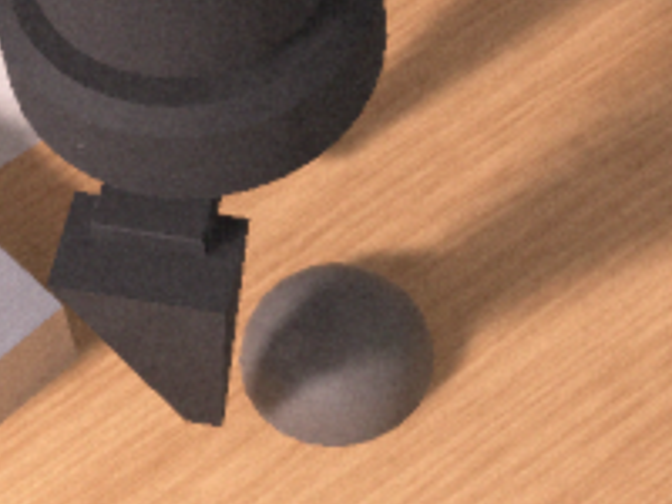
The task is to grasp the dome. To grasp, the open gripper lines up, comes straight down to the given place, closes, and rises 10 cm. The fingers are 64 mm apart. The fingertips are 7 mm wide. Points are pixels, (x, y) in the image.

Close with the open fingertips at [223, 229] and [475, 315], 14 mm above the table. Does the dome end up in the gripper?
No
